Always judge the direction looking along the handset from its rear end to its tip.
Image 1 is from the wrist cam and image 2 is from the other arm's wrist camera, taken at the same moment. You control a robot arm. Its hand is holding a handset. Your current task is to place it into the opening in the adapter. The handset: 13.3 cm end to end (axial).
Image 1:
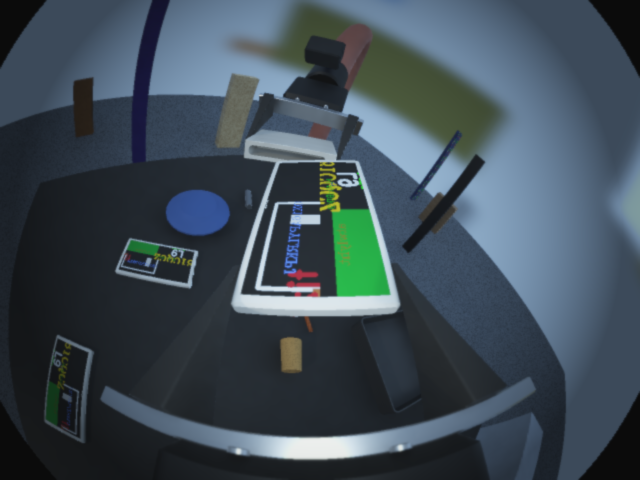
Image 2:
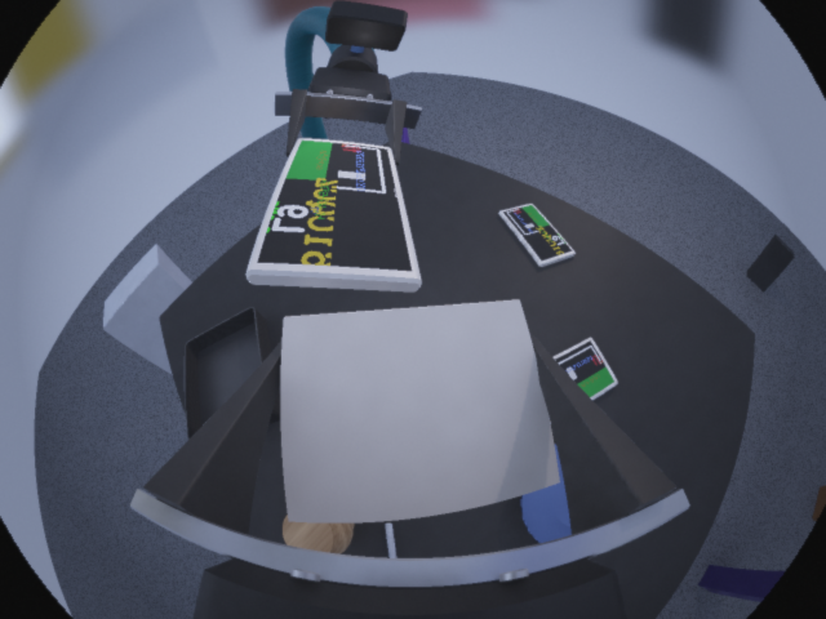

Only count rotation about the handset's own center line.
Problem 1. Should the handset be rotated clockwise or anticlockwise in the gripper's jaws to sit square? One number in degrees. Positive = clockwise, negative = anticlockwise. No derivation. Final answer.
0
